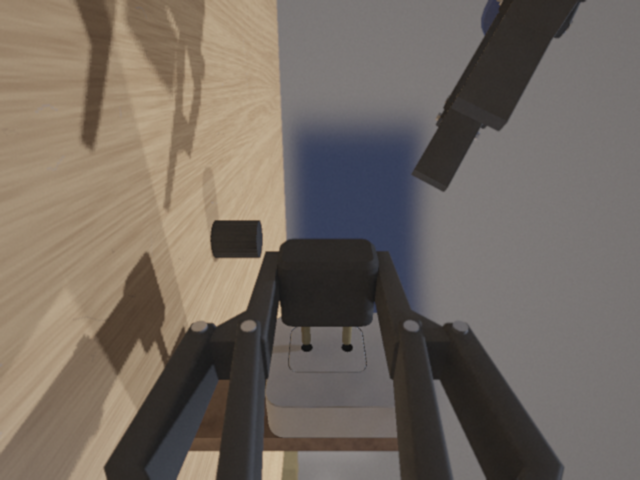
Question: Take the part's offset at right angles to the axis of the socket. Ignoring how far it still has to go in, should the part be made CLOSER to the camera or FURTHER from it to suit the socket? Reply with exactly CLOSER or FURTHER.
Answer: CLOSER
